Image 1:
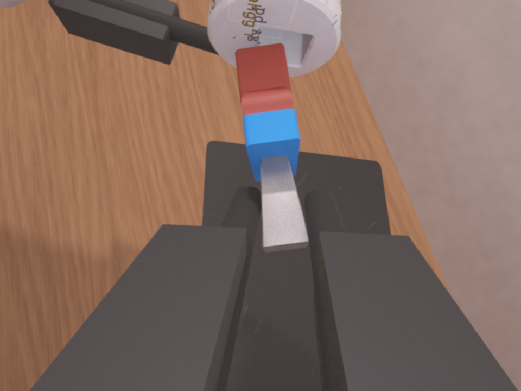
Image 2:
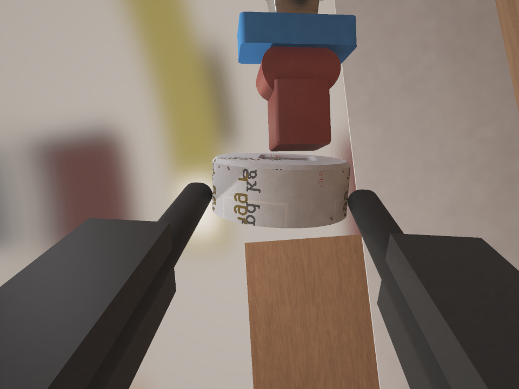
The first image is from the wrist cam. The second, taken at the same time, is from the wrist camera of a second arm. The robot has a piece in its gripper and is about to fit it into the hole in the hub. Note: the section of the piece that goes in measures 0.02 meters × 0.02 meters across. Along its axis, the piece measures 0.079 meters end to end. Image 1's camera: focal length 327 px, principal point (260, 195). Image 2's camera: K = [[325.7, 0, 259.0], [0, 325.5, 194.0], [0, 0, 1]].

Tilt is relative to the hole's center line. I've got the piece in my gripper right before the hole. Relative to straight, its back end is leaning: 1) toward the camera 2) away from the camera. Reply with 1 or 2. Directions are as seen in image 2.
2

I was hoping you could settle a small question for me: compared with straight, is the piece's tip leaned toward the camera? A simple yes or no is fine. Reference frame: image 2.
Yes

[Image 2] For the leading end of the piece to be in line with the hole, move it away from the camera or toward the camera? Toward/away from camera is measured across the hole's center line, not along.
Away

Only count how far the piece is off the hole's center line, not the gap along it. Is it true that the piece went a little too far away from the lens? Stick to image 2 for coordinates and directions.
No

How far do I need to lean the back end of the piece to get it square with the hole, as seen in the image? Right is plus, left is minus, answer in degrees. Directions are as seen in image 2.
5°

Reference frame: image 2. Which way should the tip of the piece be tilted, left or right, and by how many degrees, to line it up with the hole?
Left, 5 degrees

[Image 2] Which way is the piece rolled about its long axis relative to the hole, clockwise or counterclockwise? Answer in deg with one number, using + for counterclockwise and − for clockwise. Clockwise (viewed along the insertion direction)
+11

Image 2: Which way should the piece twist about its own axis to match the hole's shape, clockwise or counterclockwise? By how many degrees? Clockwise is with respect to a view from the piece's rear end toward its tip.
11° clockwise
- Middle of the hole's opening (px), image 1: (282, 49)
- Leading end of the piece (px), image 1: (260, 61)
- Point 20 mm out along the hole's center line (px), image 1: (278, 92)
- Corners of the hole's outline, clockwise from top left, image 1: (260, 28), (313, 36), (300, 67), (254, 60)
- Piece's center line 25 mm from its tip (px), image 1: (267, 113)
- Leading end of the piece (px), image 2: (298, 147)
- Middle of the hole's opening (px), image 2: (287, 157)
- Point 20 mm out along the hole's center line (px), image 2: (289, 107)
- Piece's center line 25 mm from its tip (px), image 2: (296, 82)
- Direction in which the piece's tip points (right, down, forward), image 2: [0.03, 1.00, 0.00]
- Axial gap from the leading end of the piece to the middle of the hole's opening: 4.5 mm
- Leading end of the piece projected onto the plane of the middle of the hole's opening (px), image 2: (297, 159)
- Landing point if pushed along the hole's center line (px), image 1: (261, 51)

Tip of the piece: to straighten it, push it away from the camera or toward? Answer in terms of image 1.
Toward
